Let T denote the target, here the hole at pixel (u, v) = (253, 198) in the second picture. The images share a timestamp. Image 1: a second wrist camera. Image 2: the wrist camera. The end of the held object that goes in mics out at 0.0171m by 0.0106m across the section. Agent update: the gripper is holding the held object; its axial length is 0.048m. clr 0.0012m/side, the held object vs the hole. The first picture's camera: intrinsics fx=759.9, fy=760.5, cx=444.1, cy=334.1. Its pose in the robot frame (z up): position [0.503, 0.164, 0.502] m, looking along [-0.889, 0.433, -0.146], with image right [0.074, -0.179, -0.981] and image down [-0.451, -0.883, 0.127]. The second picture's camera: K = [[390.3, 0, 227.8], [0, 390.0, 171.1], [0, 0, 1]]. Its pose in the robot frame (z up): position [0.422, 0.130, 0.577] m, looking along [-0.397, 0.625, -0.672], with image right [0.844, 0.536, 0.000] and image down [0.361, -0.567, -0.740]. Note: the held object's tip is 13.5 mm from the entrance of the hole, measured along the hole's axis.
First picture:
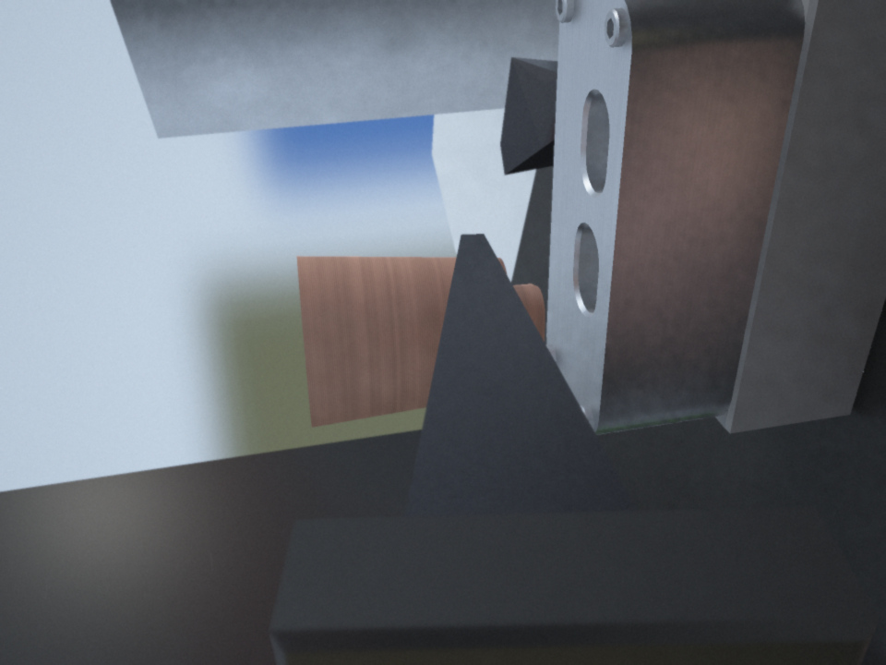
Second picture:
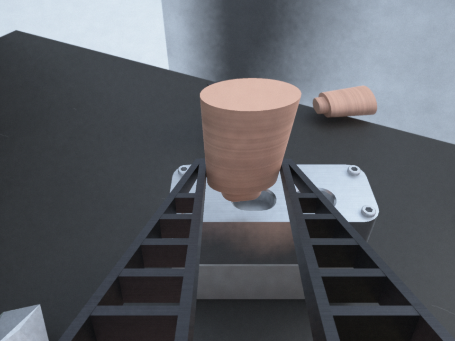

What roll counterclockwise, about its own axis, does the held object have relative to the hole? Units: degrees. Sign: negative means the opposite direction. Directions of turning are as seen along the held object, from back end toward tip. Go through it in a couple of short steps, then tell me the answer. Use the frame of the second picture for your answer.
Across its tip, its midline runs from (222, 194) to (259, 190)
Matched to the hole, that would run from (222, 191) to (260, 193)
So it's rolled about 11° counterclockwise
Final answer: 11
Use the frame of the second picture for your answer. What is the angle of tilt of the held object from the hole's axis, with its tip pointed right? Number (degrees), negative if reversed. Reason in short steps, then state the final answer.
Tip at (241, 192)
30 mm back along its center line: (247, 135)
If it were straight, that would be at (242, 135)
The difference has a component of 4.1 px right
At about 2.7 px/mm, that's 4.1 / 2.7 = 1.5 mm
Its back end leans asin(1.5 / 30) = 3° that way, so its tip points left
Final answer: -3
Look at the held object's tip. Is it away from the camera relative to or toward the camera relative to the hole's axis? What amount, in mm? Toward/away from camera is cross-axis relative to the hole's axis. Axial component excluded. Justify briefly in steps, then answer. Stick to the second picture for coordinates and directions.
The second picture: tip at (241, 192), hole at (253, 198)
The first picture: tip at (537, 324), hole at (585, 270)
Let g be the gap along the axis, d the offset away from the second picture's camera, and s the offset to the right in the second picture
s ≈ -5.6 mm
In the second picture it looks 2.3 mm out along the axis: 0.69 g + 0.72 d + 0.02 s = 2.3
In the first picture it looks 11.0 mm out along the axis: 0.94 g + 0.28 d - 0.18 s = 11.0
Solving: g = 13.5 mm, d = -9.6 mm
Final answer: Toward, 9.6 mm
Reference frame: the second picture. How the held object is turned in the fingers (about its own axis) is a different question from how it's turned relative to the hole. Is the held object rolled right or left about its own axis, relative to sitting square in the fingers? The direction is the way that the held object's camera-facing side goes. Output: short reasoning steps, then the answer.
Across its tip, its midline runs from (222, 194) to (259, 190)
Square in the fingers, that would run from (222, 191) to (260, 193)
So it's rolled about 11° right
Final answer: Right
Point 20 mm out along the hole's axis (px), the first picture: (495, 281)
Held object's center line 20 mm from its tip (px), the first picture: (442, 332)
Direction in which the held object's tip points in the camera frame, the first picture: [0.98, -0.08, 0.17]
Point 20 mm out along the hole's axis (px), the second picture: (255, 166)
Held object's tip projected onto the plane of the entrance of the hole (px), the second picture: (240, 213)
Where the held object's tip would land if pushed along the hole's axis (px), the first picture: (598, 316)
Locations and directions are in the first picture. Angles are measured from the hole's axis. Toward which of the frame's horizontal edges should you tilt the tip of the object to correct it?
Toward the top edge
